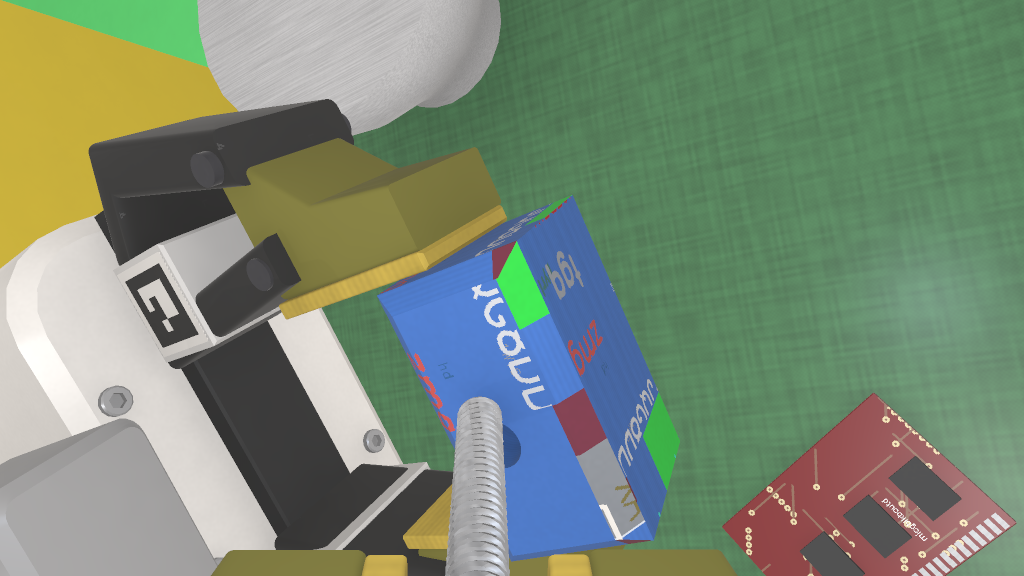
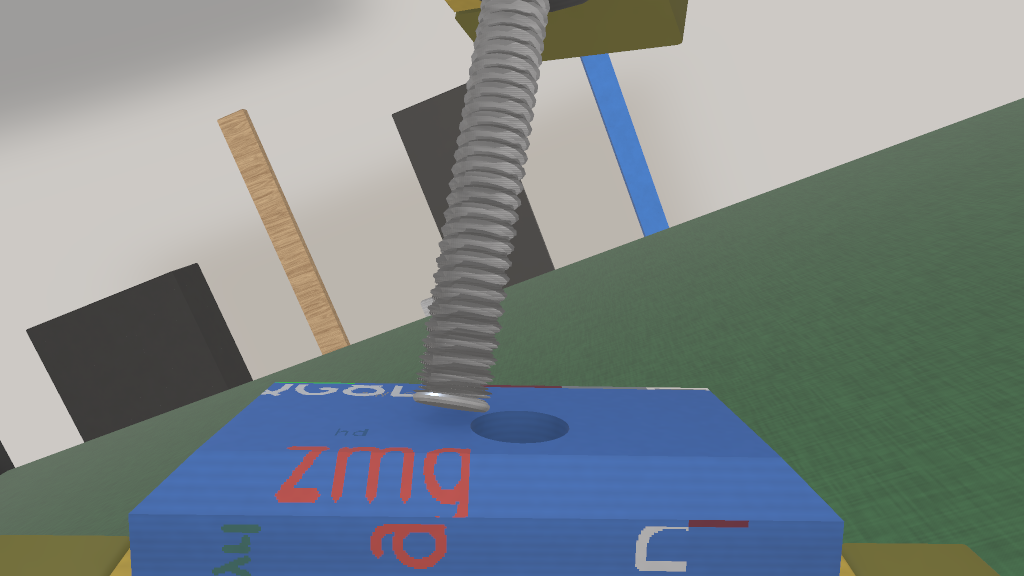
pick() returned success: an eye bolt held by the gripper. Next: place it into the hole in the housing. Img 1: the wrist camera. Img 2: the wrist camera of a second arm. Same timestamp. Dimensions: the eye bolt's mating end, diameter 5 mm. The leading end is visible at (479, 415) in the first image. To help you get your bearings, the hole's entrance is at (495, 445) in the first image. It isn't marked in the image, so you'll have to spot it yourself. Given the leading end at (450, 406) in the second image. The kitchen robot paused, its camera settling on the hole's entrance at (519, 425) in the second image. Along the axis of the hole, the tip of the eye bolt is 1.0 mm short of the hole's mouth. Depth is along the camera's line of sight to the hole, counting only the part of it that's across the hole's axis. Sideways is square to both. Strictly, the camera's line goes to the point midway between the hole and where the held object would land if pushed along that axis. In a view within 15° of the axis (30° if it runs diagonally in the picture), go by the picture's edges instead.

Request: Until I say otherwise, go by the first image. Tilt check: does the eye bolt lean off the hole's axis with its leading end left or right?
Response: Left

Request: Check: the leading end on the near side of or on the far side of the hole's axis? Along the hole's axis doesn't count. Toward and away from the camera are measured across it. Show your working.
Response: The first image: leading end at (479, 415), hole at (495, 445)
The second image: leading end at (450, 406), hole at (519, 425)
Let g be the gap along the axis, d the offset away from the first image's camera, and s the offset to the right in the first image
s ≈ -3.3 mm
In the first image it looks -1.6 mm out along the axis: 0.64 g + 0.77 d + 0.02 s = -1.6
In the second image it looks 1.1 mm out along the axis: 0.95 g - 0.26 d + 0.18 s = 1.1
Solving: g = 1.0 mm, d = -2.8 mm
Answer: Near side

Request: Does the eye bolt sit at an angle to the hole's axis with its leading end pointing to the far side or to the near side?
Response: Far side

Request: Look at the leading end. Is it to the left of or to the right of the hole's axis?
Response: Left
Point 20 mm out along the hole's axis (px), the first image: (411, 567)
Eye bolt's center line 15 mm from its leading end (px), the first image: (478, 498)
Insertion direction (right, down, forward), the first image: [0.35, -0.34, 0.87]
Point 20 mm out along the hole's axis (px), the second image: (527, 91)
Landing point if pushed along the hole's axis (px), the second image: (450, 422)
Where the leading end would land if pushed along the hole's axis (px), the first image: (483, 411)

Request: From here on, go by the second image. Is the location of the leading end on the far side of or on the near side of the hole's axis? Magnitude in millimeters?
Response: 0.6 mm to the far side

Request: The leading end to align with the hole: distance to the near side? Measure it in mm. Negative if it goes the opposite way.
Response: 0.6
